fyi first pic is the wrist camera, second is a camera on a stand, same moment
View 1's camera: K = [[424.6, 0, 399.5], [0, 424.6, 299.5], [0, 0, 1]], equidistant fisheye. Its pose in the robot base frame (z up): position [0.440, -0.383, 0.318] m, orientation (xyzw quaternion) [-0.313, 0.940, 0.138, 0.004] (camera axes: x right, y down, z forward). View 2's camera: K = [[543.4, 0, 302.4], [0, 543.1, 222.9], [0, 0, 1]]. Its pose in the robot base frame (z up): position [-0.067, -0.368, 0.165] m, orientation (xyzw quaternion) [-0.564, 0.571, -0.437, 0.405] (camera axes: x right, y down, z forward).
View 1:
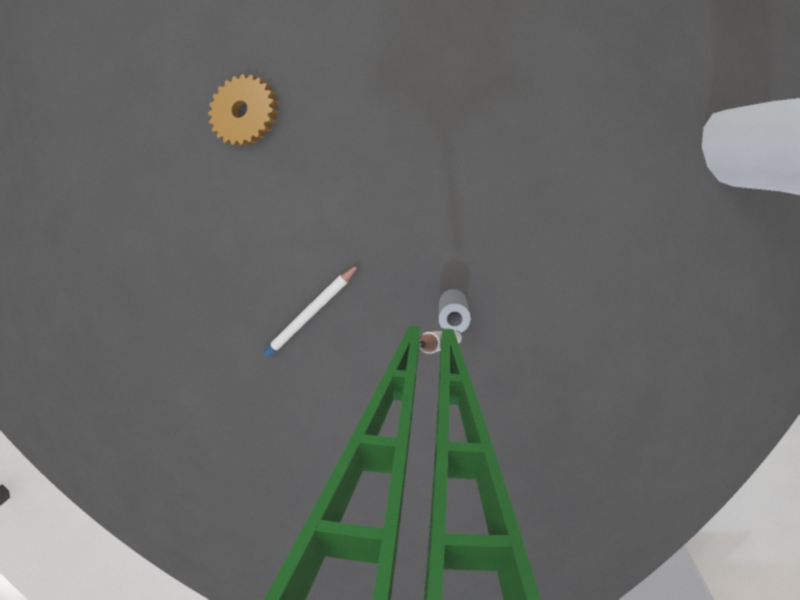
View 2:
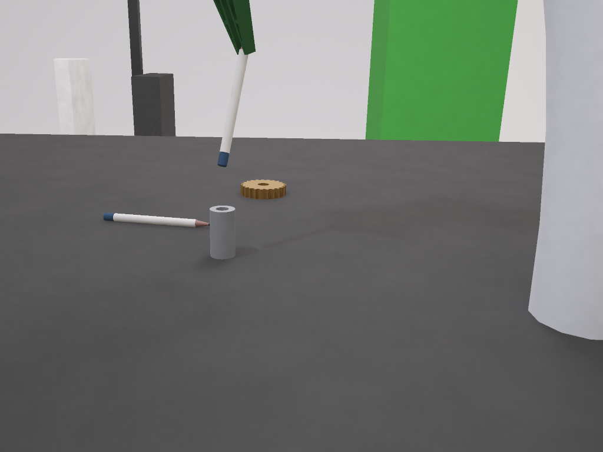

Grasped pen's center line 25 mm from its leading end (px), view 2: (227, 136)
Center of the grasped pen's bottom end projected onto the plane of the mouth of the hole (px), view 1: (454, 318)
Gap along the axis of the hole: 36.5 mm
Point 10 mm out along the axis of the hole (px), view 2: (222, 197)
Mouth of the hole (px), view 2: (222, 208)
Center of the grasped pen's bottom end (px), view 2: (221, 166)

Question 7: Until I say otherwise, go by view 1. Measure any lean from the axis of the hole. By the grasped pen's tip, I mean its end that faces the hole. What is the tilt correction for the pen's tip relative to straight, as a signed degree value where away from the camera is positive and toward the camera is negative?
-19°

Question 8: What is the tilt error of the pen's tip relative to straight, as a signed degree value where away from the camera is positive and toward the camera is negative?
+19°
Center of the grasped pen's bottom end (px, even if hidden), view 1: (456, 337)
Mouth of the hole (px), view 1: (454, 319)
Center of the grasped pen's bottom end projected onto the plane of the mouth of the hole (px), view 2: (222, 208)

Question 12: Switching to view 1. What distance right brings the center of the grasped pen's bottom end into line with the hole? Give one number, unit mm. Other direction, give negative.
-0.1

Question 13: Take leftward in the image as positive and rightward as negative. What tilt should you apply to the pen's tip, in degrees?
6°

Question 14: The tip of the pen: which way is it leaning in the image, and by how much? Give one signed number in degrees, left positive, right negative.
-6°
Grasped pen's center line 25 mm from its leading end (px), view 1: (451, 338)
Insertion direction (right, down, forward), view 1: [0.09, -0.26, 0.96]
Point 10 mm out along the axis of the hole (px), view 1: (455, 323)
